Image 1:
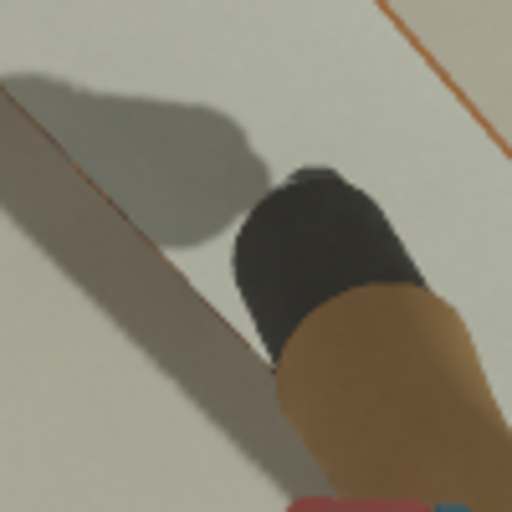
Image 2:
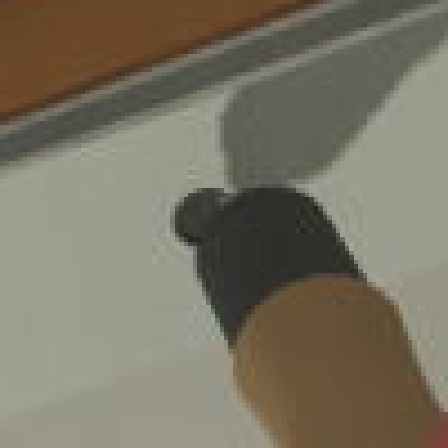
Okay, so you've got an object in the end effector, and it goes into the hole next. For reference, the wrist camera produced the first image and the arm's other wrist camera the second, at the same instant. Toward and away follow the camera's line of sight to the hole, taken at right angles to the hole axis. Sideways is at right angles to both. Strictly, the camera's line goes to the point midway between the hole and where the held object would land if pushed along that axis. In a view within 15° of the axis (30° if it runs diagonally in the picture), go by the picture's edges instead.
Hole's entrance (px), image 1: [310, 201]
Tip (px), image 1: [289, 212]
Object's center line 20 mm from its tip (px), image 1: [343, 313]
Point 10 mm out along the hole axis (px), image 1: [344, 243]
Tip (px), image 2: [244, 215]
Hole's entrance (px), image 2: [205, 217]
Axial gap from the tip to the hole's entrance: 5.3 mm
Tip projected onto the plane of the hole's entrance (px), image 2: [233, 191]
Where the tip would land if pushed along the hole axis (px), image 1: [272, 190]
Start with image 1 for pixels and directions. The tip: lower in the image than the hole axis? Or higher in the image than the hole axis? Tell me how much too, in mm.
1.1 mm higher
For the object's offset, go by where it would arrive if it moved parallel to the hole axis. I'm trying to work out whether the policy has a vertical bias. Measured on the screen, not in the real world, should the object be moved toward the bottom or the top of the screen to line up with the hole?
Bottom
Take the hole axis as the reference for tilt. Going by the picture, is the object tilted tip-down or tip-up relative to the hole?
tip-up
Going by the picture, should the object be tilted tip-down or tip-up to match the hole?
tip-down
